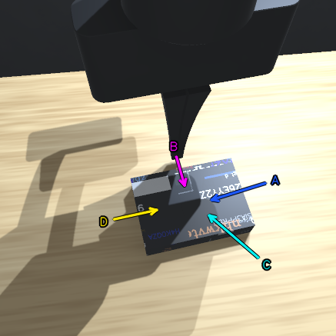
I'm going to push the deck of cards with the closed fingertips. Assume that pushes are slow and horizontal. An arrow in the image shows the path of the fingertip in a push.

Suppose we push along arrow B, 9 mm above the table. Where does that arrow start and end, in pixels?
From (176, 156) to (184, 185)

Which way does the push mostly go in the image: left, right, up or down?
down

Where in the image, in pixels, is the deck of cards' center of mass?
(190, 205)

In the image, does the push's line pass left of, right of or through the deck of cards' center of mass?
Through it

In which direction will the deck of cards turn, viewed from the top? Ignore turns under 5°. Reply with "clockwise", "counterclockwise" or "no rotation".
no rotation
